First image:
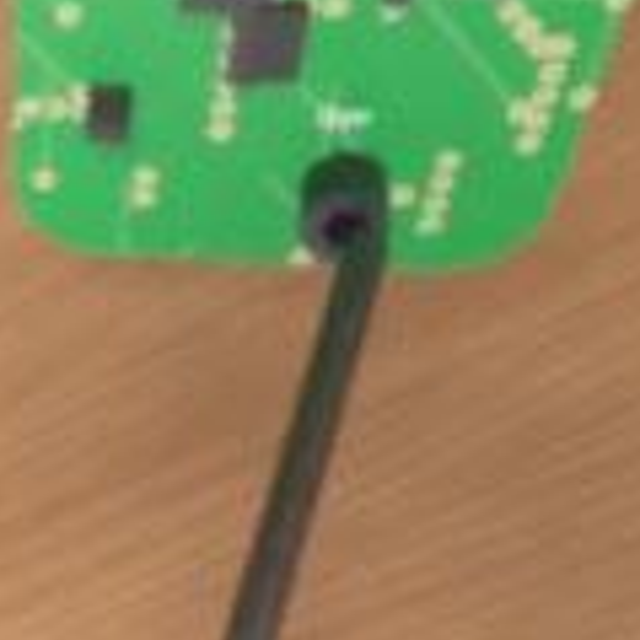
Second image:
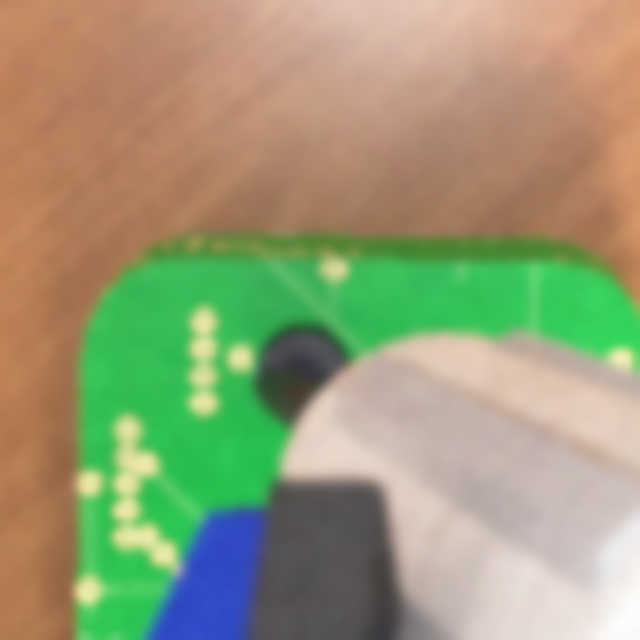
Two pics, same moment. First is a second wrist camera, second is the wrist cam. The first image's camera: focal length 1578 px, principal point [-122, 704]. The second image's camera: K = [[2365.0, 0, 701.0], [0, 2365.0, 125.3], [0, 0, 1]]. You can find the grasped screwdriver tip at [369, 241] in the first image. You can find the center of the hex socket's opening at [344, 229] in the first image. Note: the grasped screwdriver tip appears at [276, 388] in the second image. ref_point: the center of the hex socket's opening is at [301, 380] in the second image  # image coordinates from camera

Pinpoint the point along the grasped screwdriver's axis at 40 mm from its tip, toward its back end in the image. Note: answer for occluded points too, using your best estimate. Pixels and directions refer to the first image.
[267, 578]

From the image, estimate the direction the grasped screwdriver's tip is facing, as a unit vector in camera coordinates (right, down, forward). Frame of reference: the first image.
[0.35, -0.84, 0.42]

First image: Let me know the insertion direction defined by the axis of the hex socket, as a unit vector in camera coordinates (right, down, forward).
[0.14, -0.84, 0.53]

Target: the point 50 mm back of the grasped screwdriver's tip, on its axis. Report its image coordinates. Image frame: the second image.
[400, 471]

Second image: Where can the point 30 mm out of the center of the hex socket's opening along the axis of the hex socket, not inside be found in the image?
[287, 454]

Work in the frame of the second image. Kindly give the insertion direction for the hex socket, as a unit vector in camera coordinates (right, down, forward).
[-0.13, -0.09, 0.99]

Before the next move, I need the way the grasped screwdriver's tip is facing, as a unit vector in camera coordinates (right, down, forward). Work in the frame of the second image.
[-0.34, -0.01, 0.94]

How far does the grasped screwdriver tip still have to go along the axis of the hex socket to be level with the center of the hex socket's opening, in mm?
2.0 mm

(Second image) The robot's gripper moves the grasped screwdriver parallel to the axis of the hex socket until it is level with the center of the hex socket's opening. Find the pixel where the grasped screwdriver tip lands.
[277, 384]

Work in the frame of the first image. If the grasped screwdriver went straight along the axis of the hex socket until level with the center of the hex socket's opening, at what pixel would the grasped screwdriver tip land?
[368, 227]

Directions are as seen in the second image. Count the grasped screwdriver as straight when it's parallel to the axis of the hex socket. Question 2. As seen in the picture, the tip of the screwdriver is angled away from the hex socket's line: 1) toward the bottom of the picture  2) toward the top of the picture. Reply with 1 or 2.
1

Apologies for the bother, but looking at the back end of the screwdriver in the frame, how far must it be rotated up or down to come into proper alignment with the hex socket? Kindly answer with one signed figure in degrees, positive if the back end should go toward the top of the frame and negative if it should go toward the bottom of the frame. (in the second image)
-4.1°

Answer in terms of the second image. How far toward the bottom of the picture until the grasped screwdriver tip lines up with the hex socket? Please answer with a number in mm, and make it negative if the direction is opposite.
-0.3

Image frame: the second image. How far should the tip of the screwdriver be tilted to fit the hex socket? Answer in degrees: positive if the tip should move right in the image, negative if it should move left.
+12.5°

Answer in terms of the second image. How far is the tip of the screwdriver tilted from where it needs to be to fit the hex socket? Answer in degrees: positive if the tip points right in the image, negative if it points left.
-12.5°

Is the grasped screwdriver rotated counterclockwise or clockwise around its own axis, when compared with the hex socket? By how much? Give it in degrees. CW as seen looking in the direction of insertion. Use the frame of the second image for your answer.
Hard to tell from this view: somewhere between 7.0° clockwise and 24.0° counterclockwise. A closer look or another angle would help.
